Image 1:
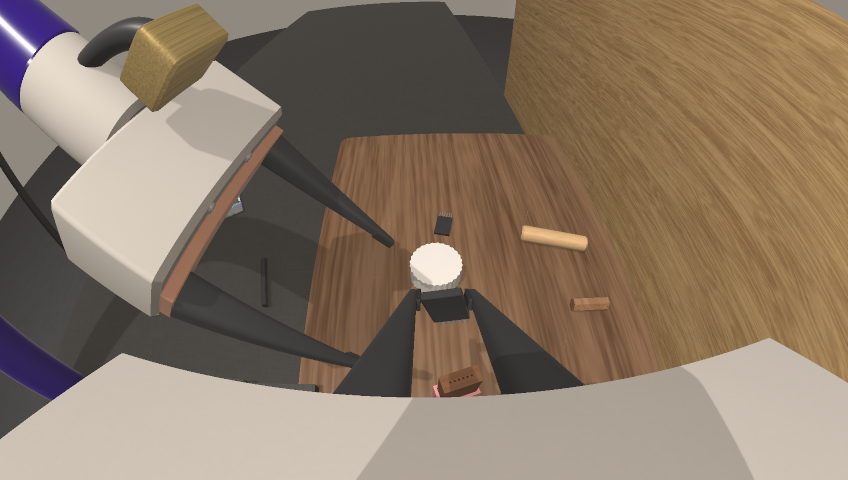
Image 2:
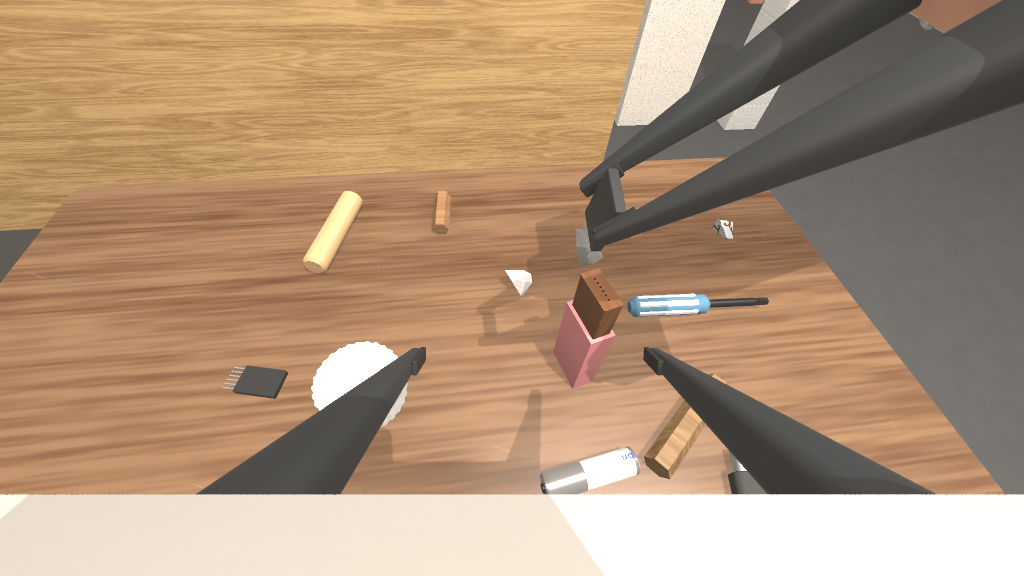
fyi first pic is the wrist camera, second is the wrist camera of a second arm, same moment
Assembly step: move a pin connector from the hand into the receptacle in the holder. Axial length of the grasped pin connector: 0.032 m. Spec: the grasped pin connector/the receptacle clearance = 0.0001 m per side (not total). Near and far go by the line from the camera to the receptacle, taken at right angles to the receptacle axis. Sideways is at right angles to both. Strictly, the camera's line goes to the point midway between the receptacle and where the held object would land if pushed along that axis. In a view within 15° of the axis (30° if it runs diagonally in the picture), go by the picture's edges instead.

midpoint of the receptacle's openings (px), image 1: [461, 378]
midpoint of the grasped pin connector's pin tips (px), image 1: [454, 323]
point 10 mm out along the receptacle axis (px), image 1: [463, 373]
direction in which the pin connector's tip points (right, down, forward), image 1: [0.25, 0.57, 0.78]
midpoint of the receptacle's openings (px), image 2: [601, 289]
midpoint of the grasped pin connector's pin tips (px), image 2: [586, 241]
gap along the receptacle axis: 3.92 cm
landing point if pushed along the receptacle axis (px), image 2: [569, 301]
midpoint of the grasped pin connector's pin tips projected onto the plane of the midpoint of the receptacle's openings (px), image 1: [448, 352]
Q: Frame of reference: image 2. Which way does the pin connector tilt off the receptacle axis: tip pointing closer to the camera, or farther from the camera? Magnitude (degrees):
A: 12 degrees farther
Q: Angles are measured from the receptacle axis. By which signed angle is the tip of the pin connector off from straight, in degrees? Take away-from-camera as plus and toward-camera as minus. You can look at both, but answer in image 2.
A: +12°
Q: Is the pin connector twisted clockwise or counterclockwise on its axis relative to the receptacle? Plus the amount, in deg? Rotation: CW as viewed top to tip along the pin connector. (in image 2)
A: 18 degrees clockwise
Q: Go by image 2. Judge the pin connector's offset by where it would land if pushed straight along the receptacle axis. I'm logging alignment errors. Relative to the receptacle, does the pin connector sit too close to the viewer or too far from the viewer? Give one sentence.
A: It sits too close to the viewer.
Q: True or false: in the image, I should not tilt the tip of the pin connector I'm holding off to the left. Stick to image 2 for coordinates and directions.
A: True
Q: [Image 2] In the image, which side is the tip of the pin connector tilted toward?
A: Left
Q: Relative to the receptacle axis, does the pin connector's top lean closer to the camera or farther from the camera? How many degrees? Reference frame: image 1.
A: 7 degrees closer
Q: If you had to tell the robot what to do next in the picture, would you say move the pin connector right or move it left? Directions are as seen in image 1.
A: I'd say move it right.
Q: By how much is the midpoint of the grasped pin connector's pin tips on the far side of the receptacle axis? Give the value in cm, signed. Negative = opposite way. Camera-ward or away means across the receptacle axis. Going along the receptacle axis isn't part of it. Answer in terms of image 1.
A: 1.38
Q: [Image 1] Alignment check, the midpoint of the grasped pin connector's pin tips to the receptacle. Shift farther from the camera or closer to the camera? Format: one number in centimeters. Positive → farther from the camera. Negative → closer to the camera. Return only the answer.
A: -1.38
